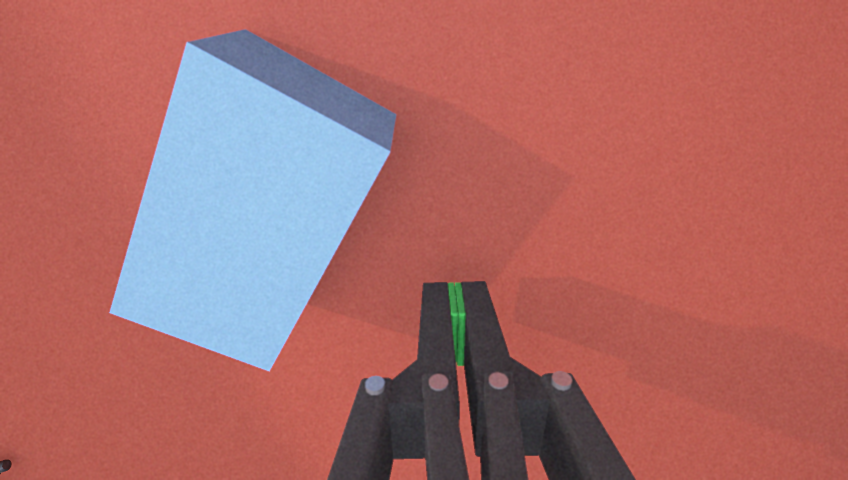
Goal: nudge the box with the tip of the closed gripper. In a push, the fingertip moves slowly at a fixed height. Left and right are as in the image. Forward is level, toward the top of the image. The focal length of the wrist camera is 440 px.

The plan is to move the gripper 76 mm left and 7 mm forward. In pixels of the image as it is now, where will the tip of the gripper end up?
(222, 293)

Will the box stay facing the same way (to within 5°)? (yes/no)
no

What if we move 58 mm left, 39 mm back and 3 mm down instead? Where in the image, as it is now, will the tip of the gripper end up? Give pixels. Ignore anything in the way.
(300, 383)

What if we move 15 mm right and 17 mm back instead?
(493, 344)

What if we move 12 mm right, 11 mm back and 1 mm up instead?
(486, 333)

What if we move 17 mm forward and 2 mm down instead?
(455, 262)
